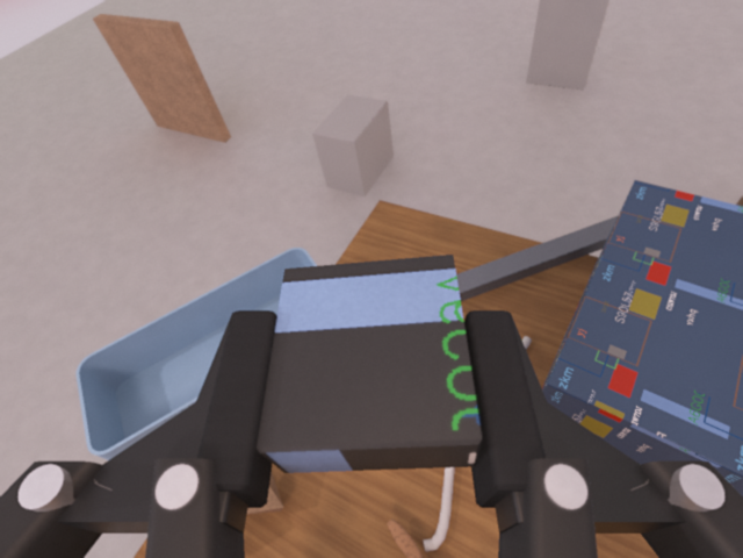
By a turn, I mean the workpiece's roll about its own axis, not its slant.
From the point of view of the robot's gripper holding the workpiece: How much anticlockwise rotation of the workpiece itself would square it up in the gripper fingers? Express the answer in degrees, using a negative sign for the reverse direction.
-7.6
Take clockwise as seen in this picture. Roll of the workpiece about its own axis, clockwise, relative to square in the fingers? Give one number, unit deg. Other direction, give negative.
-7.6
